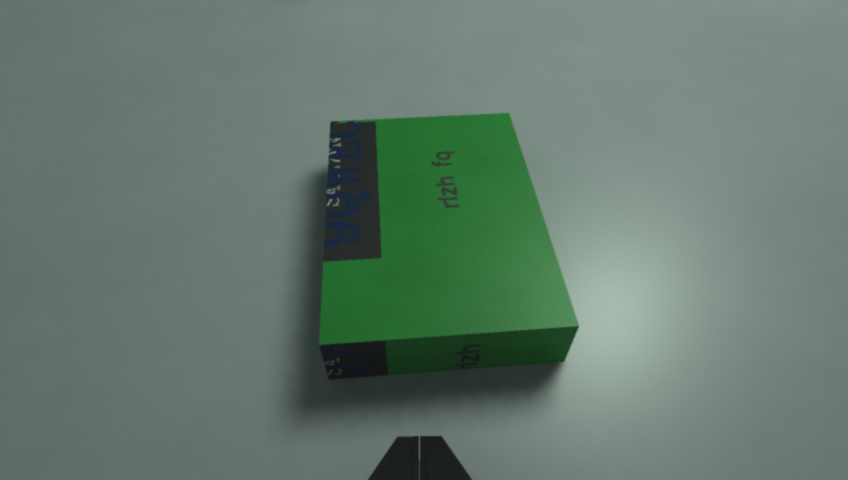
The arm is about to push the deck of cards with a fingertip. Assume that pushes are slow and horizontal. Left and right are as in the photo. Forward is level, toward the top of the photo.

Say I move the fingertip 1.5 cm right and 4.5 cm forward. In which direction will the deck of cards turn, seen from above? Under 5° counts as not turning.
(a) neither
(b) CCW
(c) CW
b

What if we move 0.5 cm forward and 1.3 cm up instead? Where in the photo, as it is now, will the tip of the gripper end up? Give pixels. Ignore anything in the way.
(419, 419)

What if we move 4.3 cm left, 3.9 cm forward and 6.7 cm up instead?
(181, 113)
